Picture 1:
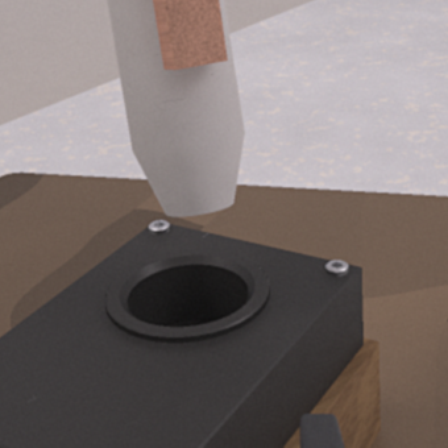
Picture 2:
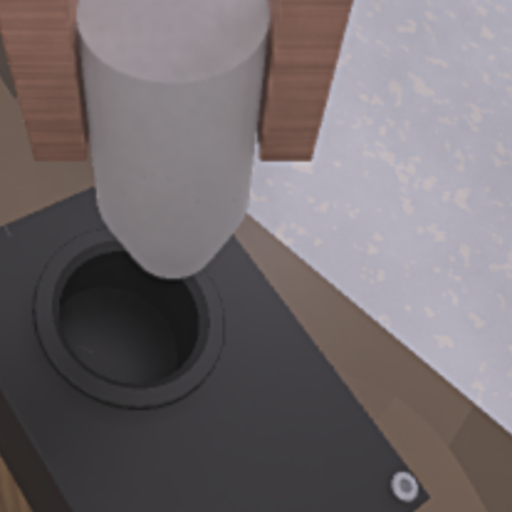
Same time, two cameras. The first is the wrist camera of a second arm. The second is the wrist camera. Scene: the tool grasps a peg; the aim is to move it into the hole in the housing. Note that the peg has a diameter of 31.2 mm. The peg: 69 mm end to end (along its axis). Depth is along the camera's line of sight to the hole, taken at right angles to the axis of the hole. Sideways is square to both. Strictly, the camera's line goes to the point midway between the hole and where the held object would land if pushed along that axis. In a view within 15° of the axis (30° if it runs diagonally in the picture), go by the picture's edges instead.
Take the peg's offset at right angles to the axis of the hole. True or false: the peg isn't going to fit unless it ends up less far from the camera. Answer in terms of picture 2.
True
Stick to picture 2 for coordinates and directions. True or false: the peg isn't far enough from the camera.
False
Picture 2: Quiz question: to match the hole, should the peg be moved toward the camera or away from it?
Toward it
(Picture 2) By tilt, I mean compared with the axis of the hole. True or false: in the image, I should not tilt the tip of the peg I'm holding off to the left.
False
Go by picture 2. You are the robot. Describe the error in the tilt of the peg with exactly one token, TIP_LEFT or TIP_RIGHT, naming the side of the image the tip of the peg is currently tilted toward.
TIP_RIGHT
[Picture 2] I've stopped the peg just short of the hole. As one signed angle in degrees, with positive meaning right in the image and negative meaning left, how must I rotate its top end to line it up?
15°
